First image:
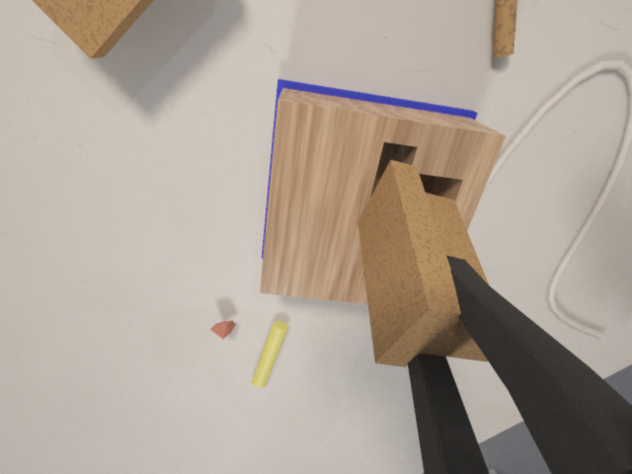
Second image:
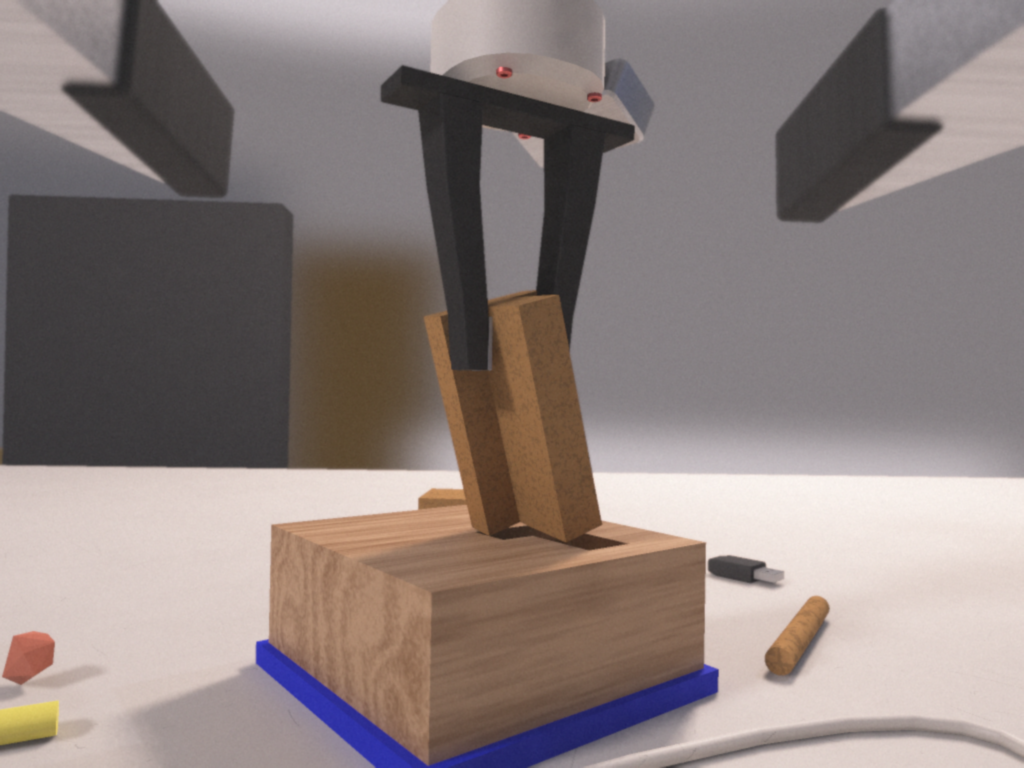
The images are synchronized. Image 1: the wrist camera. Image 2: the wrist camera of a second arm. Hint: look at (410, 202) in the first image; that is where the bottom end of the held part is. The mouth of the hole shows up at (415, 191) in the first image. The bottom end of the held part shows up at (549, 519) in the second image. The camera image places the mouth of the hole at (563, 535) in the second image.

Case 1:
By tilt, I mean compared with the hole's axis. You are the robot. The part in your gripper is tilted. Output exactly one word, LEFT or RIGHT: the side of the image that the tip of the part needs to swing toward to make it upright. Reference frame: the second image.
LEFT
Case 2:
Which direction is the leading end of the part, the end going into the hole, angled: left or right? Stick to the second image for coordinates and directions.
right
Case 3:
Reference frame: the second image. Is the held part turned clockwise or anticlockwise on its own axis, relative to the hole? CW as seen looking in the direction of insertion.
clockwise
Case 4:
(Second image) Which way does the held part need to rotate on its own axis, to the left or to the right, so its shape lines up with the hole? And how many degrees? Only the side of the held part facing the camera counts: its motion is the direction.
7.6° right
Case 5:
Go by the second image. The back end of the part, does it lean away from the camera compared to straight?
No
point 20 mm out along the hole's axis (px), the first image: (427, 207)
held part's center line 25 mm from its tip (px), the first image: (420, 238)
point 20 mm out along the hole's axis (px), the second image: (564, 479)
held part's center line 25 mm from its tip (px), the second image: (535, 452)
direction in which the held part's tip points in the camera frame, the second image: [0.20, 0.96, 0.20]
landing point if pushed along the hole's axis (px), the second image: (549, 535)
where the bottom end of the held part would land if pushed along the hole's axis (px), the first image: (407, 197)
